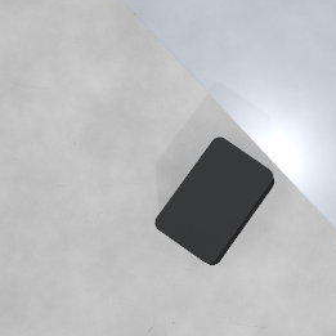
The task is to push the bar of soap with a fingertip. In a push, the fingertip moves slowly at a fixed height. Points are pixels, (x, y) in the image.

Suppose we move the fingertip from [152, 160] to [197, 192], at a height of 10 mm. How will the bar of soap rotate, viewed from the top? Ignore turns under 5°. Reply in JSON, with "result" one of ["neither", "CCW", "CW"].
{"result": "neither"}
